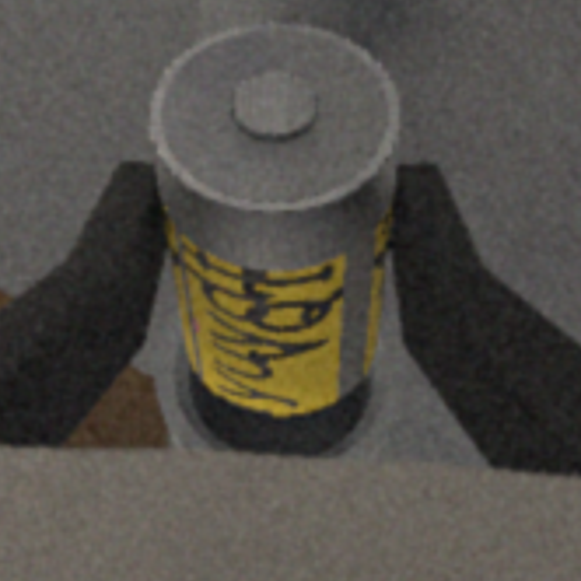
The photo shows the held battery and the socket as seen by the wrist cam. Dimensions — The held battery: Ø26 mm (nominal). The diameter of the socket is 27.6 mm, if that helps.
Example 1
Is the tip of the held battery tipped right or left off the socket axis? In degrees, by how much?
Right, 1.1°
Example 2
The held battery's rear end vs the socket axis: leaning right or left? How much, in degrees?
Left, 1.1°
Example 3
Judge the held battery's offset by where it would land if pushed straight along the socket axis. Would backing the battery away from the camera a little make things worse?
Yes
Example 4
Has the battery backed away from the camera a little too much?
Yes
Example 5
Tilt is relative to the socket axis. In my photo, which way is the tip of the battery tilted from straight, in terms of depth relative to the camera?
Toward the camera
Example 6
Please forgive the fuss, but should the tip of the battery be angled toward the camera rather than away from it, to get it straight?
No
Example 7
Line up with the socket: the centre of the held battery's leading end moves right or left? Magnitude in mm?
Left, 0.1 mm
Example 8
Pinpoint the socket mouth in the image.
(280, 373)
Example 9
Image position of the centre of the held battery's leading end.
(281, 332)
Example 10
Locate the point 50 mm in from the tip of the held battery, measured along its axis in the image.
(274, 109)
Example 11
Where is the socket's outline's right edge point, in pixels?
(374, 372)
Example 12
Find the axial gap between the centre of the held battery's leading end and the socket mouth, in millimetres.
17.9 mm
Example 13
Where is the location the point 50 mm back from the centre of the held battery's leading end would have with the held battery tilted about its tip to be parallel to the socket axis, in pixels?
(283, 181)
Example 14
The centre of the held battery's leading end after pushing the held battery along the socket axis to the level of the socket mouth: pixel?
(281, 366)
